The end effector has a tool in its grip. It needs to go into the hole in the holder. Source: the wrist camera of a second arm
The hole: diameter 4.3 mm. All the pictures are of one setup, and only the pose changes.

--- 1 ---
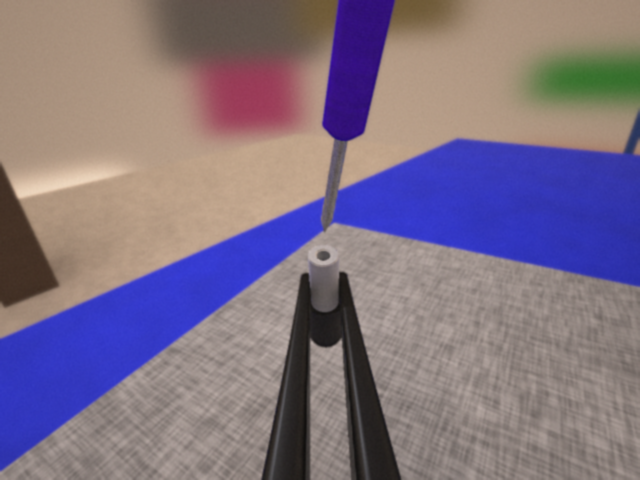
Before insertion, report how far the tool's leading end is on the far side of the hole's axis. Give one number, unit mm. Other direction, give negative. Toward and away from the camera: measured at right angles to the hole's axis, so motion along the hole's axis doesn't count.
1
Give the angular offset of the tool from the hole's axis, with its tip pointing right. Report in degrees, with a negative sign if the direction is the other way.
-8.7
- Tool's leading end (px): (324, 232)
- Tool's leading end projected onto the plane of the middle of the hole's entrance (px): (324, 251)
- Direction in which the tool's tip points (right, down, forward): [-0.13, 0.70, 0.70]
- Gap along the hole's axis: 8 mm

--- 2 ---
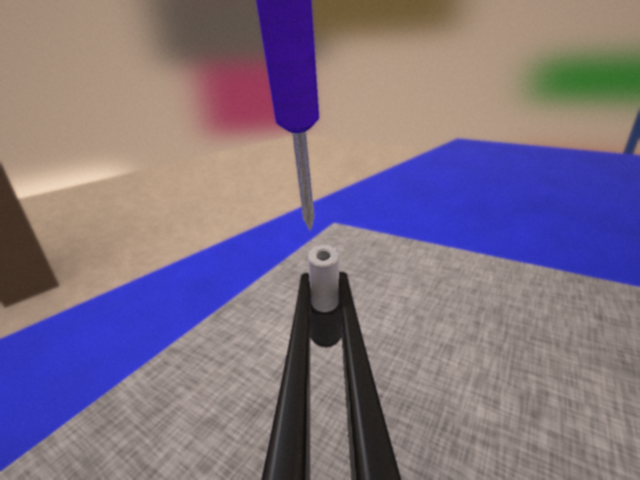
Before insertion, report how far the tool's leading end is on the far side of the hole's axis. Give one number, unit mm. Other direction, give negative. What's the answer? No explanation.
1
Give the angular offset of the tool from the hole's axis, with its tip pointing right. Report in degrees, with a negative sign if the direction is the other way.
2.1
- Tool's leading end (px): (310, 230)
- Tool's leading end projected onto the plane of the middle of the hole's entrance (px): (311, 253)
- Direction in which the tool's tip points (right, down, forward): [0.06, 0.73, 0.68]
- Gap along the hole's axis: 9 mm

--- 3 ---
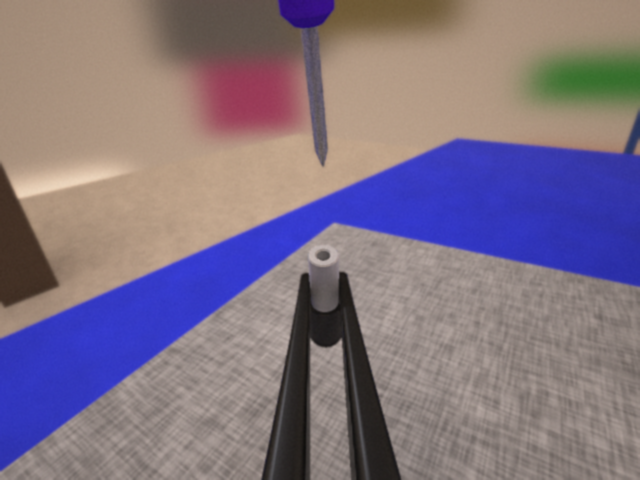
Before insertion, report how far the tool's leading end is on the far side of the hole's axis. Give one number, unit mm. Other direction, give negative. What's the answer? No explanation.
1
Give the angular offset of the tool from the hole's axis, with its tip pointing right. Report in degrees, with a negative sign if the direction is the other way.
3.7
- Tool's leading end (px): (323, 166)
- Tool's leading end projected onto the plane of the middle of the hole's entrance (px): (325, 252)
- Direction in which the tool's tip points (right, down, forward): [0.09, 0.69, 0.71]
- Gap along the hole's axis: 30 mm

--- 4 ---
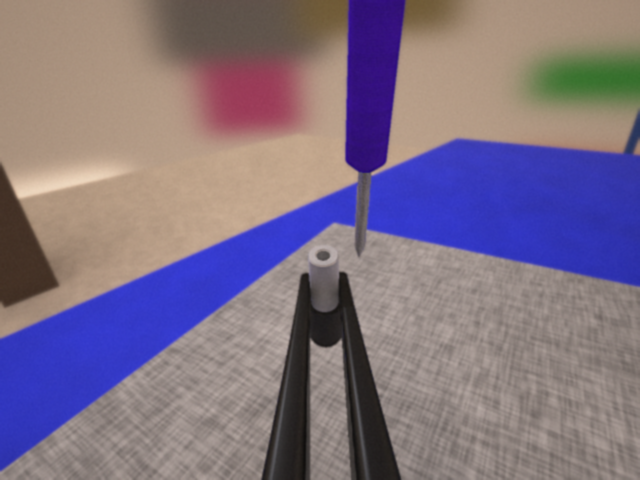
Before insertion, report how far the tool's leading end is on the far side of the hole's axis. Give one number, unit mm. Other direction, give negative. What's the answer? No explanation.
-1
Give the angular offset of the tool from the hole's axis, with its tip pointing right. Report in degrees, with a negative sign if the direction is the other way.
-0.1
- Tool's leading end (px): (358, 256)
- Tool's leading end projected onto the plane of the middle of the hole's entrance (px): (358, 257)
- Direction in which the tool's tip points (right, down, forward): [0.03, 0.73, 0.68]
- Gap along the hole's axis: 0 mm

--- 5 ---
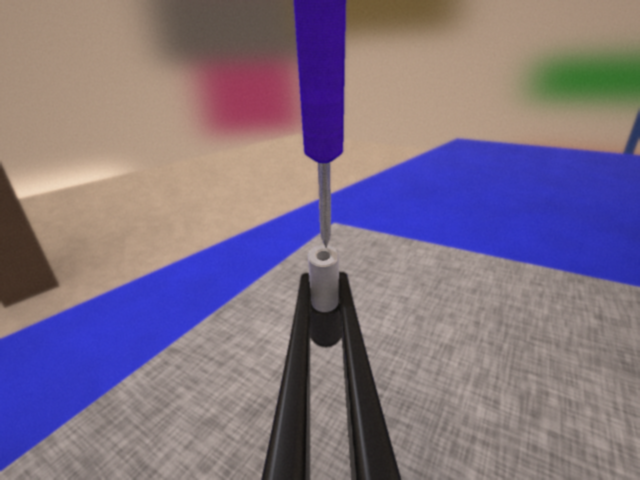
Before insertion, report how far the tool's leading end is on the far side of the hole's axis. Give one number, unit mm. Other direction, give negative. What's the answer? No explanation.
3
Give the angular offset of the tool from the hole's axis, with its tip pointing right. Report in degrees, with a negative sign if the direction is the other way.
0.0
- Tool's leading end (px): (326, 247)
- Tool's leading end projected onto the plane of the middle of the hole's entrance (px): (326, 247)
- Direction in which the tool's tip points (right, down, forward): [0.03, 0.74, 0.67]
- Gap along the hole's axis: 0 mm

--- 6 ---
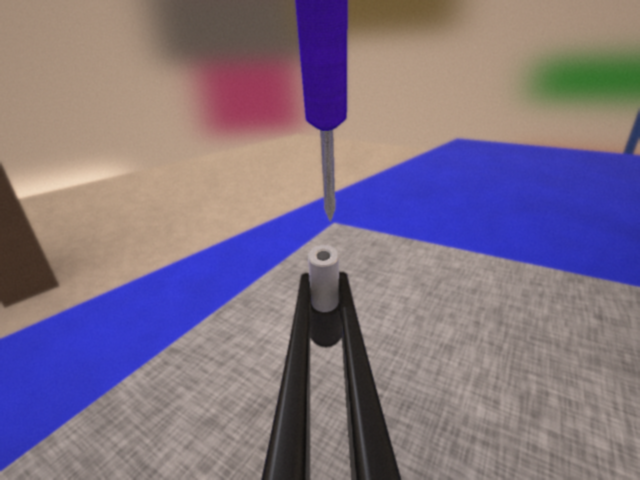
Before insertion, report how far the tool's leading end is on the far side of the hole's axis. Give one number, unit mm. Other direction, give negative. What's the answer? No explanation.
6
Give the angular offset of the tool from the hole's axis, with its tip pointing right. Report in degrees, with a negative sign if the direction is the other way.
1.2
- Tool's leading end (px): (330, 221)
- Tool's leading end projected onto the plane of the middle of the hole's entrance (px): (330, 240)
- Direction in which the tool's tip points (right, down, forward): [0.05, 0.70, 0.71]
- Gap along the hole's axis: 8 mm
